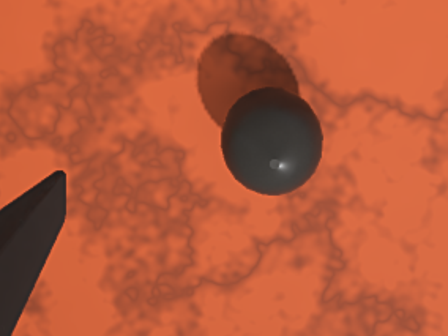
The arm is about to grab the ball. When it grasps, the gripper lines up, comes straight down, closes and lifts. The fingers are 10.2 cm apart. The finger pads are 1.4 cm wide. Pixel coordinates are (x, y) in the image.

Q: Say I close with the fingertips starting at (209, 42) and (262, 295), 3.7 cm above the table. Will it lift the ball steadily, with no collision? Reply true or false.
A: false
